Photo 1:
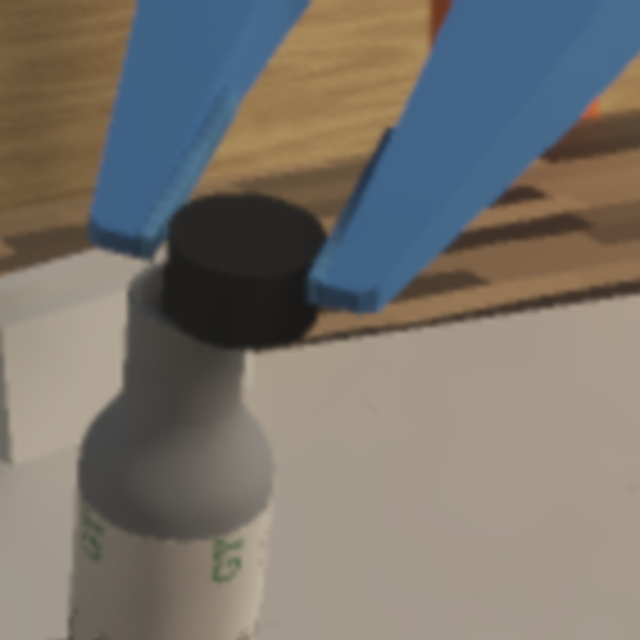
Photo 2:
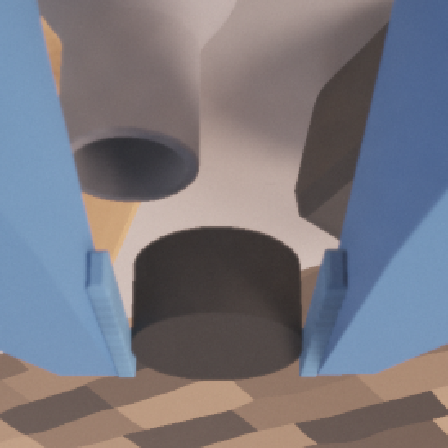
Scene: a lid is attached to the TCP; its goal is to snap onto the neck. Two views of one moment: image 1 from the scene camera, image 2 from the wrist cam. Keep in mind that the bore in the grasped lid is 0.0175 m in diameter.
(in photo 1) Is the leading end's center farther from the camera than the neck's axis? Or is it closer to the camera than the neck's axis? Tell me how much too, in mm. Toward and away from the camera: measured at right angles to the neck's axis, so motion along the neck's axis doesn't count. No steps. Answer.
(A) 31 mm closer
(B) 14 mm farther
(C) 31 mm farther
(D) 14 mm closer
D

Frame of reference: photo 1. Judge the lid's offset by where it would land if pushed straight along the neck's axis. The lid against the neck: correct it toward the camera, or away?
away

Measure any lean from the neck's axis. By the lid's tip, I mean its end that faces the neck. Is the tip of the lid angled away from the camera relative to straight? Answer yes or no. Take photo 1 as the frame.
no

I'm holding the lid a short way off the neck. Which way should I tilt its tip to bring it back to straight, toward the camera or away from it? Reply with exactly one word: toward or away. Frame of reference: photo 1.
away

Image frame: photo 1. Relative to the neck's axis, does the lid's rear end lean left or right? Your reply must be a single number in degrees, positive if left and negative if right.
0
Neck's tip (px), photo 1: (189, 292)
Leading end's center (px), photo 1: (239, 308)
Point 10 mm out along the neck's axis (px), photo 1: (195, 229)
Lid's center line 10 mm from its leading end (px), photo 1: (246, 242)
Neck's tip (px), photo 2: (128, 169)
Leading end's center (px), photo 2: (217, 266)
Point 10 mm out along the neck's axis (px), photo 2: (125, 245)
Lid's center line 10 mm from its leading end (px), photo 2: (217, 340)
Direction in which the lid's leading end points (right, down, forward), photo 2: [0.00, -0.92, 0.39]
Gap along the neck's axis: 7 mm
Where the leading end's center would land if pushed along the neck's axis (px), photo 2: (216, 214)
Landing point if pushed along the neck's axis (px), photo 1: (235, 355)

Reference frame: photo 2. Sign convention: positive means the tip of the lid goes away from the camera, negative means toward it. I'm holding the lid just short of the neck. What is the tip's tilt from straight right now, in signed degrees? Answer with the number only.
2
